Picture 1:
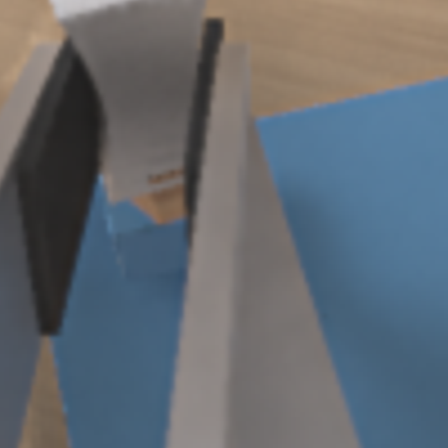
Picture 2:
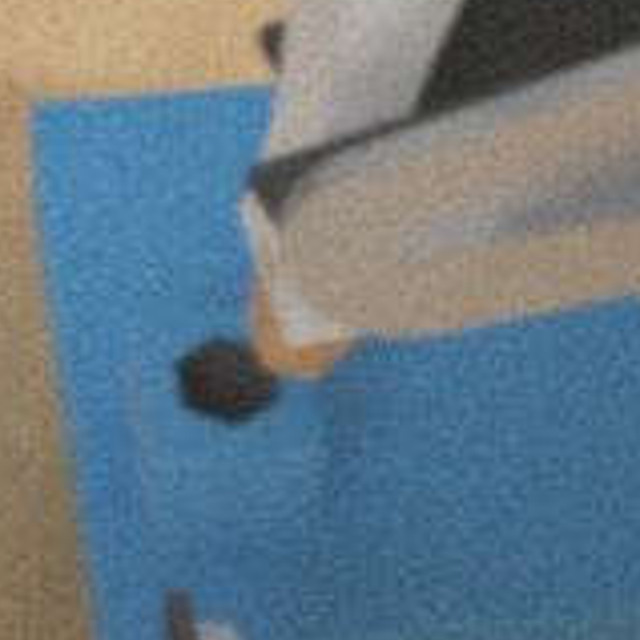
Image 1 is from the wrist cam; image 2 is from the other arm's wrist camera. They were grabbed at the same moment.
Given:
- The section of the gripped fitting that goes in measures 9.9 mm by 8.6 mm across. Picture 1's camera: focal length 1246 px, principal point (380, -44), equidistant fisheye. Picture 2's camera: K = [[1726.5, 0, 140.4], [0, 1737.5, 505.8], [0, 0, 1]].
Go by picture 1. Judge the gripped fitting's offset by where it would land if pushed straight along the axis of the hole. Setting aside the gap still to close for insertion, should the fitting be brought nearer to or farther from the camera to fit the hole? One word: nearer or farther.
farther

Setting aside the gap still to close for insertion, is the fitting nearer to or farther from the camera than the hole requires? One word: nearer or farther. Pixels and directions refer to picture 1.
nearer

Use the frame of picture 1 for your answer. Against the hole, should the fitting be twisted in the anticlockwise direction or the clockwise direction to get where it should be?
clockwise
